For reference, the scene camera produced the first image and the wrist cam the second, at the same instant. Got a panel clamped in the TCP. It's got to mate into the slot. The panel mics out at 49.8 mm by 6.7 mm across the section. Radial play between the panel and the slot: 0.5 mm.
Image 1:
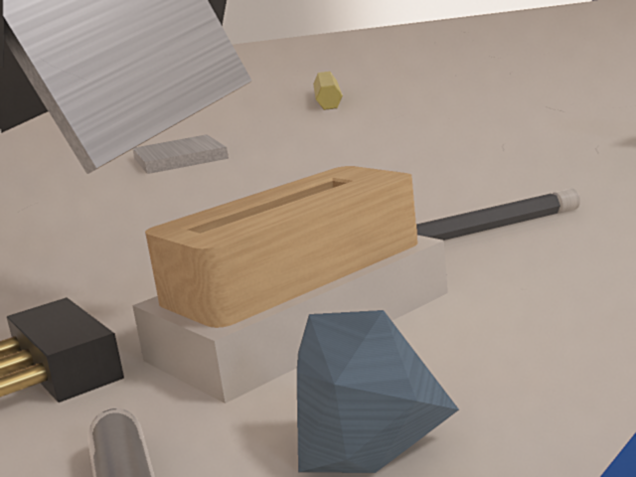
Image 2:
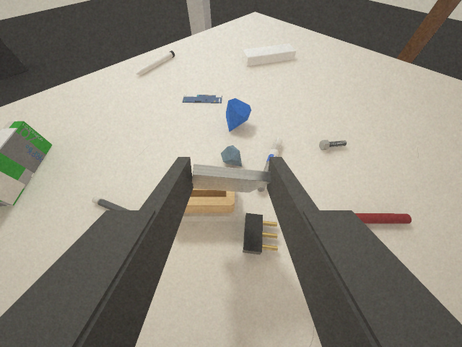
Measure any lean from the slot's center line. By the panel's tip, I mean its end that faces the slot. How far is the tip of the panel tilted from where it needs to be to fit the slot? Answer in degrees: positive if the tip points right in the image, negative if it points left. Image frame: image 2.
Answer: -8.7°

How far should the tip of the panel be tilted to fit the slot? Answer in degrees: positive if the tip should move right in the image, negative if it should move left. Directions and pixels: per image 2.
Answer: +8.7°

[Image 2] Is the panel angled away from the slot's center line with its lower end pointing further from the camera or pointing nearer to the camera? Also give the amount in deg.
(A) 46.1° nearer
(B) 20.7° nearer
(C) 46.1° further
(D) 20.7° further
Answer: D

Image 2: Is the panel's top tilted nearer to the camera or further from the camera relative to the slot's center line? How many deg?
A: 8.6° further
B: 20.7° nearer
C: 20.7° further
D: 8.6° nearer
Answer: B

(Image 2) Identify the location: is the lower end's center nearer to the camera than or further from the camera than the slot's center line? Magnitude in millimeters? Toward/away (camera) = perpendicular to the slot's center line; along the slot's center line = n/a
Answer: Nearer, 11.6 mm

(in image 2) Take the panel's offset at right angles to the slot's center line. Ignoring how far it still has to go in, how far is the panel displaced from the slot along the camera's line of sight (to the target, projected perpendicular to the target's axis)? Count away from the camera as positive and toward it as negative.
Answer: -11.6 mm
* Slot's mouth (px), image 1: [271, 203]
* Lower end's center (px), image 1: [174, 125]
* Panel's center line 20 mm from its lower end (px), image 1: [131, 53]
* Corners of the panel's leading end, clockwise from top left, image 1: [87, 174], [97, 168], [252, 81], [239, 88]
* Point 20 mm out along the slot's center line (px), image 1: [261, 129]
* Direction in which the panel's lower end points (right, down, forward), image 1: [0.48, 0.85, 0.20]
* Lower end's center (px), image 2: [221, 186]
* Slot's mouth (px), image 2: [200, 193]
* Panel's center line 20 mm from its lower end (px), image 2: [225, 181]
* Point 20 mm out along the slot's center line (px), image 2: [197, 182]
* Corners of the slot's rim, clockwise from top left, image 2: [175, 189], [226, 189], [226, 196], [174, 196]
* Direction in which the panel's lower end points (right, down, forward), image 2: [-0.23, 0.25, 0.94]
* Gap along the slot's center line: 25.0 mm
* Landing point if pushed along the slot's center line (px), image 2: [222, 199]
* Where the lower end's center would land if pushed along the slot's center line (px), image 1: [190, 221]

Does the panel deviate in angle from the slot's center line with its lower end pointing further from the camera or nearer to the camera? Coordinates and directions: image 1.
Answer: Nearer
